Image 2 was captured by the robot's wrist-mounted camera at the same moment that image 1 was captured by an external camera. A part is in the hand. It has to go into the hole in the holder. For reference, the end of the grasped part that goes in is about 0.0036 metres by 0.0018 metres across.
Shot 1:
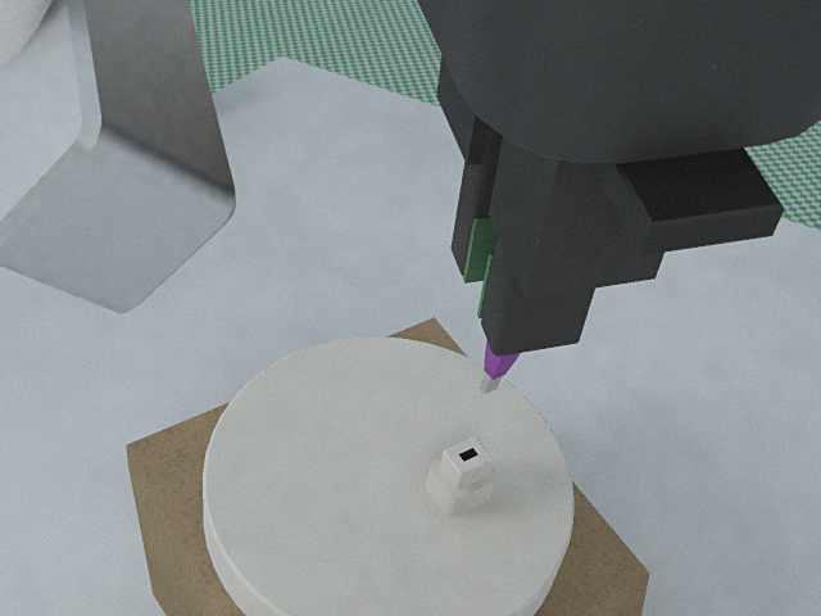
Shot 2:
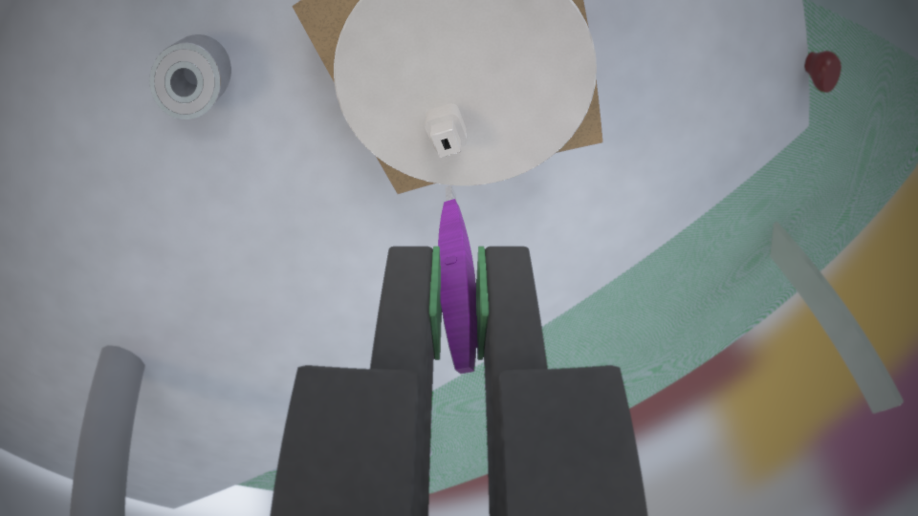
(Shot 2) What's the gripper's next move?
Swing the part's tail end 3° to the left and 6° nearer to the camera, pivoting on its tip. Move the part 1.3 mm to the left and 1.0 mm nearer to the camera. Then slide it straight in.
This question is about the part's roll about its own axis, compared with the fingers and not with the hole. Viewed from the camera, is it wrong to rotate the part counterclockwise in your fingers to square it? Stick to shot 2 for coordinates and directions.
Yes
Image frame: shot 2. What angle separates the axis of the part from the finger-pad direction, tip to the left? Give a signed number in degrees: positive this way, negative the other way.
4
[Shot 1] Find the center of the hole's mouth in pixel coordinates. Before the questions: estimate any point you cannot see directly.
(468, 454)
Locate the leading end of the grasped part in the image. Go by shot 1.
(487, 389)
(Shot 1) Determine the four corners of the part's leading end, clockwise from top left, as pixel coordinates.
(479, 389), (491, 383), (496, 389), (484, 394)
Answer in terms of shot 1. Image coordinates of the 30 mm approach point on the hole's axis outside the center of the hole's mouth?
(492, 370)
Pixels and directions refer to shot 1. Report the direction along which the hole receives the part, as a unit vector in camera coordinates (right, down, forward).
[-0.12, 0.68, 0.72]
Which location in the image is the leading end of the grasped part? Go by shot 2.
(450, 190)
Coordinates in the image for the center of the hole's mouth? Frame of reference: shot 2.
(446, 144)
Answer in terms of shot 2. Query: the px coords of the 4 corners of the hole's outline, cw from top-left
(440, 140), (447, 138), (451, 148), (444, 150)
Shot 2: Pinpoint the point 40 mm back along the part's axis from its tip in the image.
(461, 327)
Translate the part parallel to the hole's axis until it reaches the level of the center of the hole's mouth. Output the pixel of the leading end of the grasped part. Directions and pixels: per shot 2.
(450, 146)
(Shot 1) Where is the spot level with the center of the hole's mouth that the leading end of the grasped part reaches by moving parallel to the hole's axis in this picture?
(471, 449)
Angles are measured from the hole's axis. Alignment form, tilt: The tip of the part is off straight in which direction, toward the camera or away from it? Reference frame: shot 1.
The tip is off straight by 5° toward the camera.
